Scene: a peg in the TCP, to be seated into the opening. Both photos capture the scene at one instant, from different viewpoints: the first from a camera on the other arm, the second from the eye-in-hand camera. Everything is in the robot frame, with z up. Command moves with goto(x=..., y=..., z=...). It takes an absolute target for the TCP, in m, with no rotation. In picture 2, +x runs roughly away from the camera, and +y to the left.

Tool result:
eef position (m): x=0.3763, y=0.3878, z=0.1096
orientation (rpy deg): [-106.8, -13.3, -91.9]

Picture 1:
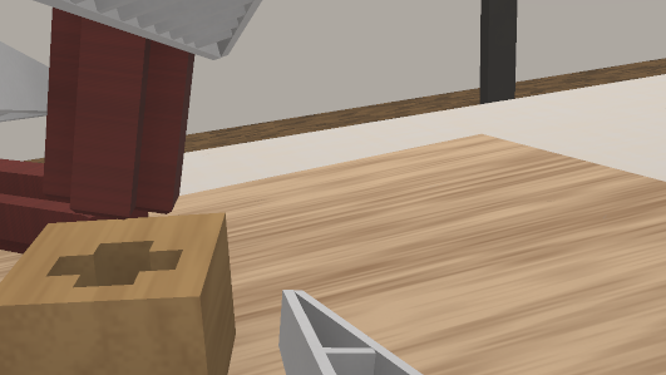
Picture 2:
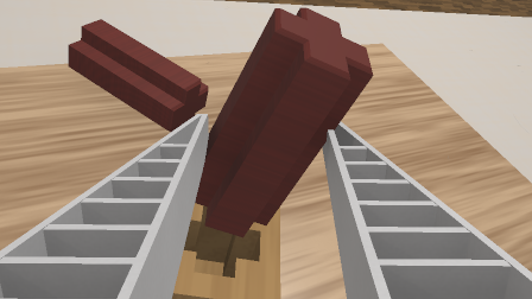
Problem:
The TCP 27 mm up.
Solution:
goto(x=0.3763, y=0.3878, z=0.1366)
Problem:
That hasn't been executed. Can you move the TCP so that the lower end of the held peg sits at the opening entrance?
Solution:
goto(x=0.3703, y=0.3877, z=0.0964)
